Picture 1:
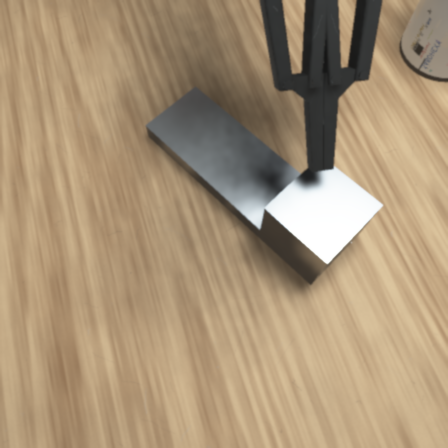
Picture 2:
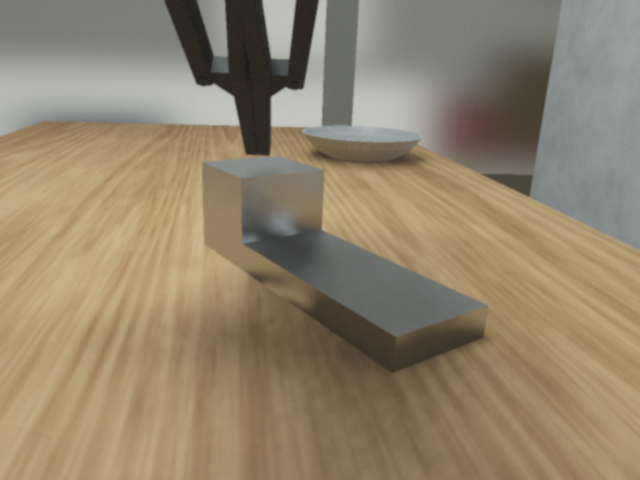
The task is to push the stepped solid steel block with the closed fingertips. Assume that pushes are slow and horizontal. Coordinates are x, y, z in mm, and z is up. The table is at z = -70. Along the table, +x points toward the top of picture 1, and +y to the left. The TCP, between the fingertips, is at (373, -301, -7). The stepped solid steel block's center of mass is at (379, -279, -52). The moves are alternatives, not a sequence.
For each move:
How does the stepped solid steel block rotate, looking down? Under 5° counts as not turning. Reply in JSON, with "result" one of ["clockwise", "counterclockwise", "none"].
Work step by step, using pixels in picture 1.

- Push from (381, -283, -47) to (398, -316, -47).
Center of mass: (274, 193)
Path: (281, 186) to (328, 165)
Looking along the push, its line passes 1 mm left of the center of mass.
That leaves almost no lever to turn it.
Answer: {"result": "none"}

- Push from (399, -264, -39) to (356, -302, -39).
Center of mass: (274, 193)
Path: (253, 158) to (314, 216)
Looking along the push, its line passes 2 mm left of the center of mass.
That leaves almost no lever to turn it.
Answer: {"result": "none"}

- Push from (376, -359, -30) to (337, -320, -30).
Center of mass: (274, 193)
Path: (404, 181) to (350, 237)
Looking along the push, its line passes 59 mm left of the center of mass.
Pushing on the left turns it clockwise.
Answer: {"result": "clockwise"}

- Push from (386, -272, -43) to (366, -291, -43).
Center of mass: (274, 193)
Path: (265, 177) to (295, 203)
The line of the push goes through the center of mass.
That leaves almost no lever to turn it.
Answer: {"result": "none"}
